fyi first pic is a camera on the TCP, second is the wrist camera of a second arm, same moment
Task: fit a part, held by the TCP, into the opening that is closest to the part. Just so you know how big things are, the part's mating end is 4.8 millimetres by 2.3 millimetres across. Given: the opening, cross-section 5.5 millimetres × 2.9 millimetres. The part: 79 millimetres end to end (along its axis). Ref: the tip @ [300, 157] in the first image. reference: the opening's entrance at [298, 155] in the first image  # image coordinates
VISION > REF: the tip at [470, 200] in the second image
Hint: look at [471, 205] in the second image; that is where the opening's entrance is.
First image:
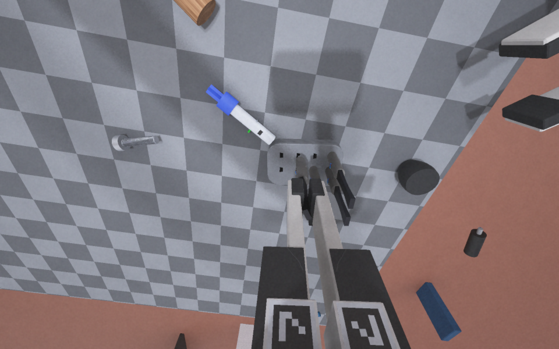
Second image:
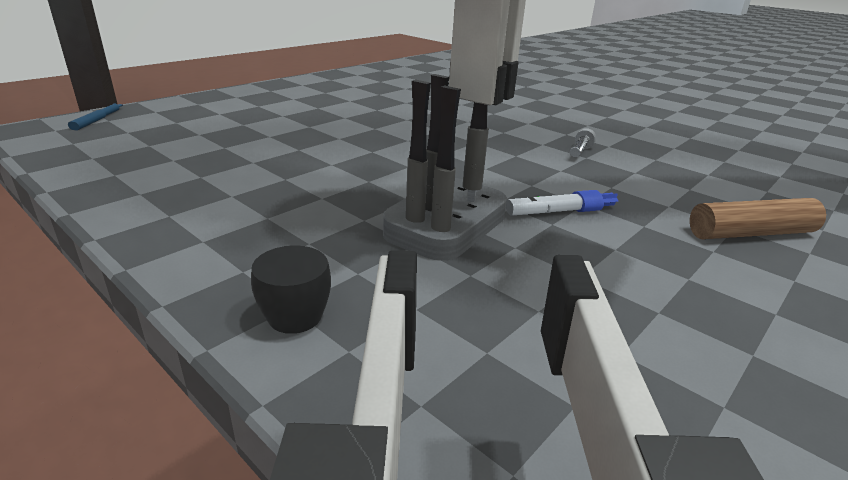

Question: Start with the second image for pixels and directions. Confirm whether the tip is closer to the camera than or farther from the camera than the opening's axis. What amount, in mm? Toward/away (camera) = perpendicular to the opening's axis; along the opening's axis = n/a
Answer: 1.3 mm closer
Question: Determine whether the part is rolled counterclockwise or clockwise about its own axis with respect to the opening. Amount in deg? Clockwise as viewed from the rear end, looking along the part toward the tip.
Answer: Can't tell exactly from this view: probably between 20° counterclockwise and 67° counterclockwise. A closer look or another angle would help.
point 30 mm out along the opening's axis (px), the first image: [300, 171]
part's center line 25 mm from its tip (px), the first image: [301, 170]
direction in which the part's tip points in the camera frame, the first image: [0.03, -0.52, 0.85]
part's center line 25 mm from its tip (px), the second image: [475, 157]
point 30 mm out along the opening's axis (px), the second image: [476, 154]
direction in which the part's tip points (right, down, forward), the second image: [-0.04, 0.86, 0.51]
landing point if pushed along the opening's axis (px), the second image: [470, 206]
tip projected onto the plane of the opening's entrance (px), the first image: [299, 155]
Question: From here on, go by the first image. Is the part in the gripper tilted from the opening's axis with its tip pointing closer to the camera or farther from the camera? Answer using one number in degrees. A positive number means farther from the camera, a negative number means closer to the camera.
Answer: 0
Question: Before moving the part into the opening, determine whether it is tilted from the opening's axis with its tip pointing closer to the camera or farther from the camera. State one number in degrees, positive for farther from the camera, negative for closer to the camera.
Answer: 0
